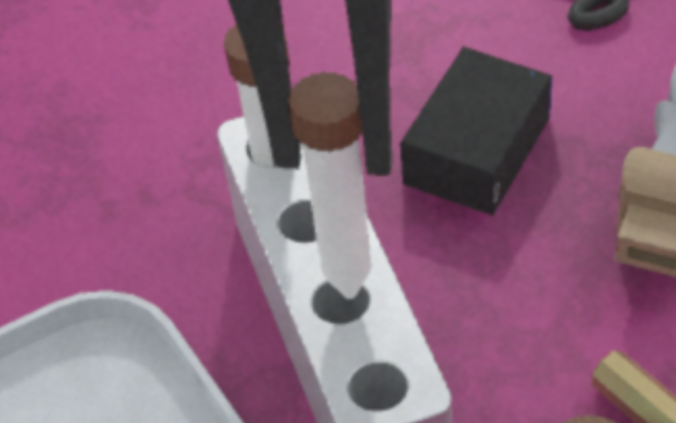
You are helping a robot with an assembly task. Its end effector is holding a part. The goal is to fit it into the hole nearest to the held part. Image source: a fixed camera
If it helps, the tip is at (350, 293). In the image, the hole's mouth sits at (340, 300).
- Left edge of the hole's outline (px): (311, 303)
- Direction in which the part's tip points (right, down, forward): [-0.05, 0.54, 0.84]
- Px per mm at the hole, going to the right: 3.4
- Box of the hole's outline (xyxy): [311, 277, 369, 323]
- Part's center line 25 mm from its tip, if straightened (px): (343, 239)
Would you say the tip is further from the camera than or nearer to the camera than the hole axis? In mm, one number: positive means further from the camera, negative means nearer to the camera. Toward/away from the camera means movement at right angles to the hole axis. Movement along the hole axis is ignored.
1.3
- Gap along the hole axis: 0.8 mm
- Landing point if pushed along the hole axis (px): (350, 295)
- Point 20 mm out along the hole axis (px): (334, 257)
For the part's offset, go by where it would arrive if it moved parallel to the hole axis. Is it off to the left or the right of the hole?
right
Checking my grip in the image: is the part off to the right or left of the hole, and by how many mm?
Right, 3.0 mm
